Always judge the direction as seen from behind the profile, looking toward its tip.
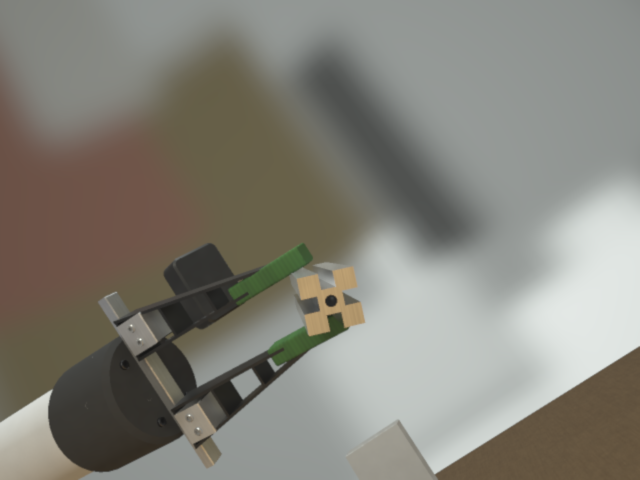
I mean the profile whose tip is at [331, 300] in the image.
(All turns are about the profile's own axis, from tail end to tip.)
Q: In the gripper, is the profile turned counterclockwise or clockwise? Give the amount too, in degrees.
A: Counterclockwise, 20°

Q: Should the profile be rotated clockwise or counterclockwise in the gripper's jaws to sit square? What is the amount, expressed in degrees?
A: Clockwise, 20°

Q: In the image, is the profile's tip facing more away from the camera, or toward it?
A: Toward
